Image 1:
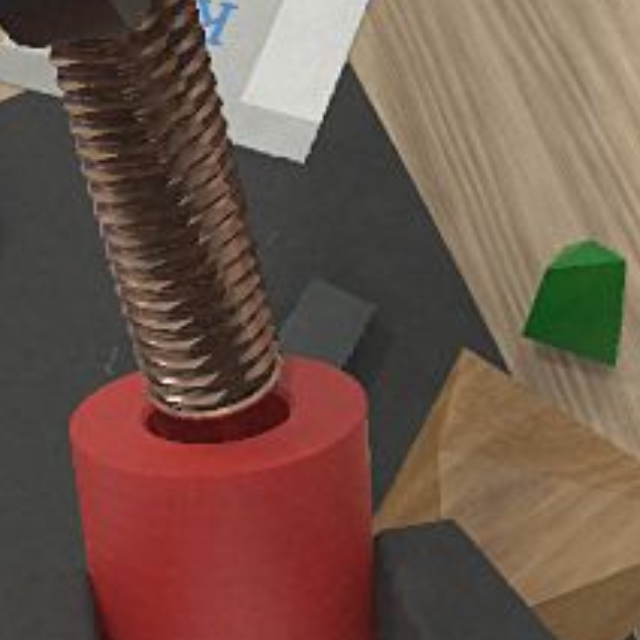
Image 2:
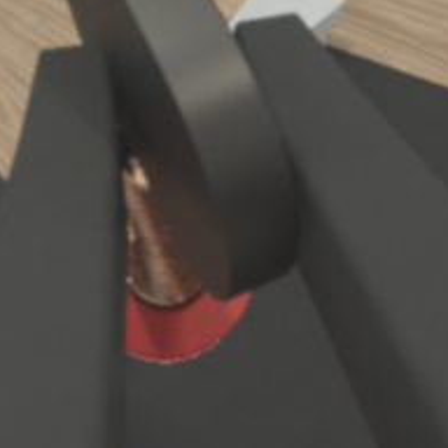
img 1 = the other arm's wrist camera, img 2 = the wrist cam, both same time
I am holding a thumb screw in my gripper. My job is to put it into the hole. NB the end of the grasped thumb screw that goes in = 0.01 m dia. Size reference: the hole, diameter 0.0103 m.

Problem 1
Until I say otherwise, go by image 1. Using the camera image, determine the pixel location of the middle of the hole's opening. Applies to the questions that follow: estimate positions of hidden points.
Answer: (217, 410)
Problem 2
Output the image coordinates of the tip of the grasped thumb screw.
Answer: (215, 379)
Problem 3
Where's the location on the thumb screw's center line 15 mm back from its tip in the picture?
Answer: (168, 199)
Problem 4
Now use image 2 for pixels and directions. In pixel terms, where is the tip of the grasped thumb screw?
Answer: (167, 268)
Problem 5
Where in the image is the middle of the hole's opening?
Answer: (167, 269)
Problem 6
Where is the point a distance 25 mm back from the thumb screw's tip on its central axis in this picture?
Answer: (164, 176)
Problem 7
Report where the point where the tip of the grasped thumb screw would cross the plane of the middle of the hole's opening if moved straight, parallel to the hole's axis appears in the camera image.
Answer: (167, 270)
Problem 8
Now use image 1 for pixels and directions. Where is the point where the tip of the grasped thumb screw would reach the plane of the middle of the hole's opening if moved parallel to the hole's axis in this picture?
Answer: (218, 409)
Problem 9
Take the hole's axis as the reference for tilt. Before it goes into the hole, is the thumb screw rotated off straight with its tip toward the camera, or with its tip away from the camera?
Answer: It's rotated with its tip away from the camera.
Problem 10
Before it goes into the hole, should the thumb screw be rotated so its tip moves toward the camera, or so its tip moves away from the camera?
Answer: It should be rotated so its tip moves toward the camera.
